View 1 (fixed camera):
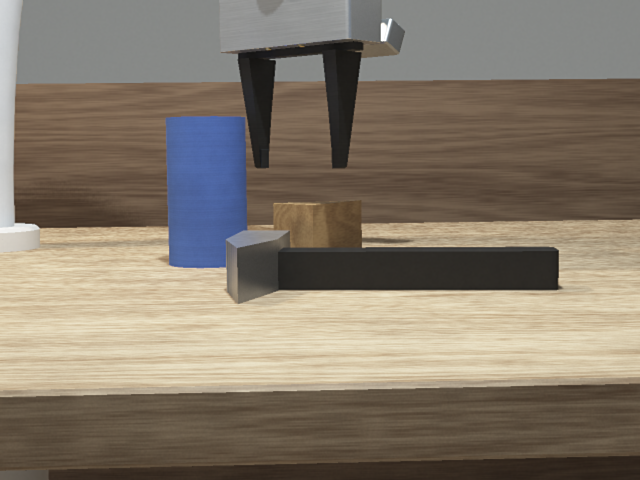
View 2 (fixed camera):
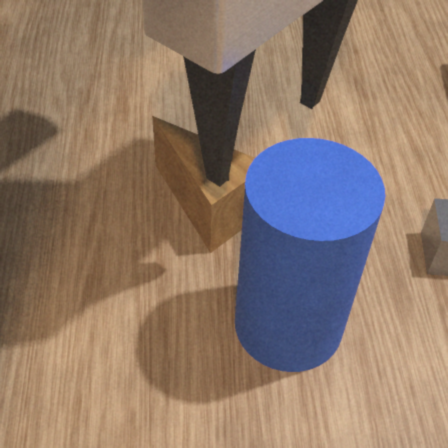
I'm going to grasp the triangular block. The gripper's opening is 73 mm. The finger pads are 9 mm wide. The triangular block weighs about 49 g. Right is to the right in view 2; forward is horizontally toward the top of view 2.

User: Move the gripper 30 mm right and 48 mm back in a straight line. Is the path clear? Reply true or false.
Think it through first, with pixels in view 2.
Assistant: Path of the gripper's tip: (266, 139) to (330, 208)
Height above the table: 72 mm to 72 mm
After 19 mm, a finger hits the cylinder at (260, 153).
Answer: false
